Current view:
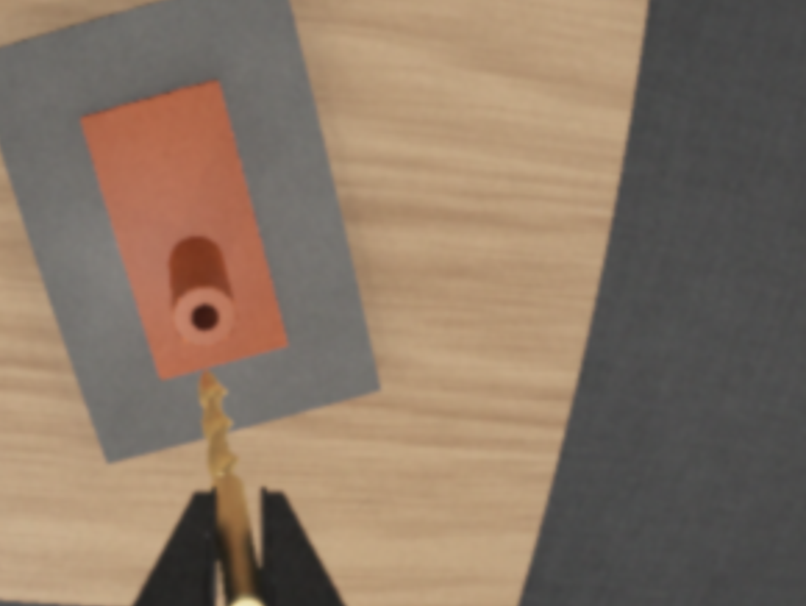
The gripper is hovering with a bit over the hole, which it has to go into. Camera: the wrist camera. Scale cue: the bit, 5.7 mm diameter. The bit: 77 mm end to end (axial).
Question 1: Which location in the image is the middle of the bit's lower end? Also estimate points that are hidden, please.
x=210, y=381
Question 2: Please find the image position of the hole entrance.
x=204, y=317
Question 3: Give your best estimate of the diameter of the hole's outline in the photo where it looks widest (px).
30 px
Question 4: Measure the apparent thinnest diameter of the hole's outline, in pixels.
28 px
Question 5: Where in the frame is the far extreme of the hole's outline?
x=206, y=331
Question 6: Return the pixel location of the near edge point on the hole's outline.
x=202, y=303
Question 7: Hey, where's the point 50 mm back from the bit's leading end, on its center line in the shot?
x=230, y=509
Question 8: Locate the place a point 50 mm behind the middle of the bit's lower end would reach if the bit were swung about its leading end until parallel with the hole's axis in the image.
x=230, y=509
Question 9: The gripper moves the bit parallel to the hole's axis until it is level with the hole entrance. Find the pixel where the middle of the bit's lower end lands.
x=210, y=378
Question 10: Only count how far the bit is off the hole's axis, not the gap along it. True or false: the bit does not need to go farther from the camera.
True
